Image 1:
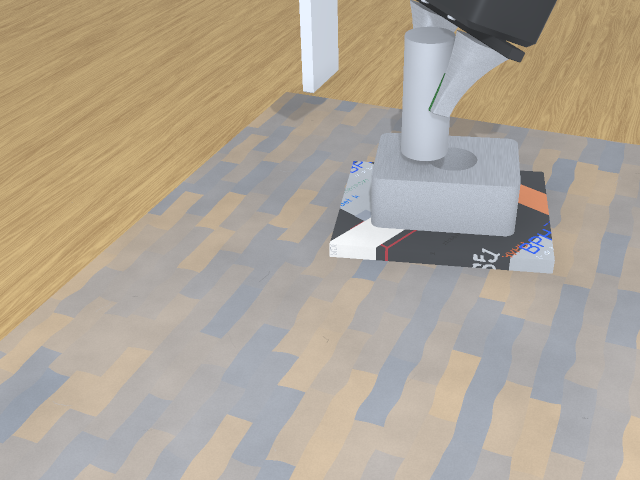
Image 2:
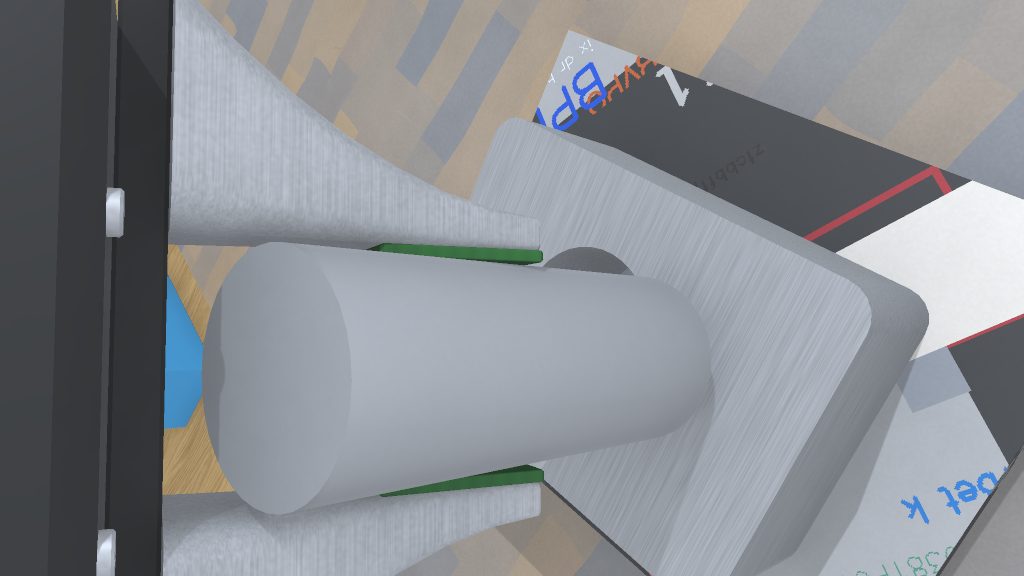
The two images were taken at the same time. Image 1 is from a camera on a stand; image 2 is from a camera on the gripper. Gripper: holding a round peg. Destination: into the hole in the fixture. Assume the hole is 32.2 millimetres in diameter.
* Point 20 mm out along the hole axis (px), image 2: (517, 323)
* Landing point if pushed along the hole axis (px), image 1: (423, 159)
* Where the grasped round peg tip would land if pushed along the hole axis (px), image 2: (655, 356)
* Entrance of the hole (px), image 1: (452, 158)
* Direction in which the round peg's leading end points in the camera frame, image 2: [0.66, 0.04, 0.75]
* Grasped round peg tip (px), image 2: (636, 357)
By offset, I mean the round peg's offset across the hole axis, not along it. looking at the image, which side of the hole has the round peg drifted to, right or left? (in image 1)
left
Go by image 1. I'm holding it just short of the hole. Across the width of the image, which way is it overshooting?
To the left.
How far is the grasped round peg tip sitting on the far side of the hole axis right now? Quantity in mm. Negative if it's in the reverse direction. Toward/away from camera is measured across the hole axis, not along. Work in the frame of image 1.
-2.8
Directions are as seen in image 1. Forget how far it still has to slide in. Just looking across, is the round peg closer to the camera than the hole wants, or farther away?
closer
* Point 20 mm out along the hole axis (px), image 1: (454, 130)
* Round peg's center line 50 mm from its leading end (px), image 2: (439, 367)
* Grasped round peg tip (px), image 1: (424, 150)
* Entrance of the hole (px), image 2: (581, 324)
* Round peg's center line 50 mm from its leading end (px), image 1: (427, 76)
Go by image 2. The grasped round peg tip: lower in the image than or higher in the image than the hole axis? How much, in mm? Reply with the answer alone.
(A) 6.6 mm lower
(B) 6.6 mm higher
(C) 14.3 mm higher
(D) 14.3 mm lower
A
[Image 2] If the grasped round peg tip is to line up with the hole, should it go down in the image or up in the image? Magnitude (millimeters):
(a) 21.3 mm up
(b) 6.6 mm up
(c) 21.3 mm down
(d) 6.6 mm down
b
